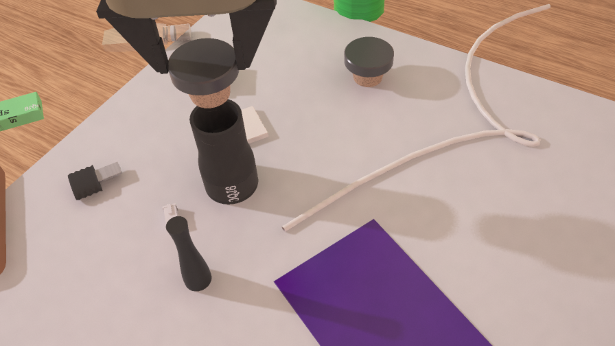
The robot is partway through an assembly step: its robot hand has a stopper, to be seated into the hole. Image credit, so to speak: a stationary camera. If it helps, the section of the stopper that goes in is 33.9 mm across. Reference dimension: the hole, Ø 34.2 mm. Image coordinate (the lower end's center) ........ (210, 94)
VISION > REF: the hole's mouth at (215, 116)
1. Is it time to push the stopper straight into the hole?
Yes. It's lined up and straight, so slide it straight in.
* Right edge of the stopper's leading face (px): (229, 90)
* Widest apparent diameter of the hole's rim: 46 px
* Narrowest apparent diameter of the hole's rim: 32 px
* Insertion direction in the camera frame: [0.04, 0.63, 0.77]
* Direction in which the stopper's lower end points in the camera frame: [0.05, 0.63, 0.77]
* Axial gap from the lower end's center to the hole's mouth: 22.6 mm
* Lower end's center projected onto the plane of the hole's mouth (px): (215, 116)
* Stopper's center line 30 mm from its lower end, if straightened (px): (202, 62)
